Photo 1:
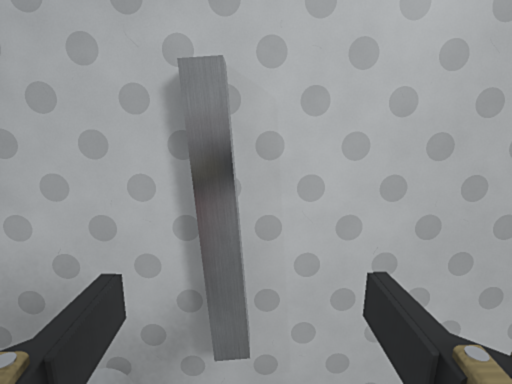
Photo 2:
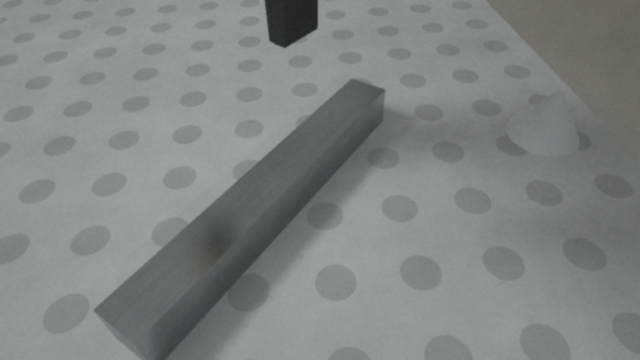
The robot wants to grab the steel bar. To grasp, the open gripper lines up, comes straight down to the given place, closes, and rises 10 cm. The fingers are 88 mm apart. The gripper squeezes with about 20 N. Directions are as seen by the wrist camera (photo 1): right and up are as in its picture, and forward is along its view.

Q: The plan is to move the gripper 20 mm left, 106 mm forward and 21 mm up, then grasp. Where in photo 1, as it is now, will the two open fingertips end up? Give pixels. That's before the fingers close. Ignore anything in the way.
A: (161, 215) and (283, 215)

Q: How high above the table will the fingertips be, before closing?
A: 10 mm

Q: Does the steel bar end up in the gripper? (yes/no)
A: yes

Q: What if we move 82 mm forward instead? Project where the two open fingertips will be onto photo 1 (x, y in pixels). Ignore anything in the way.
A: (181, 251) and (318, 250)

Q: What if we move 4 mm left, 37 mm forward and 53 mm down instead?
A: (149, 377) and (328, 374)

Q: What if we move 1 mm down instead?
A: (124, 299) and (364, 297)
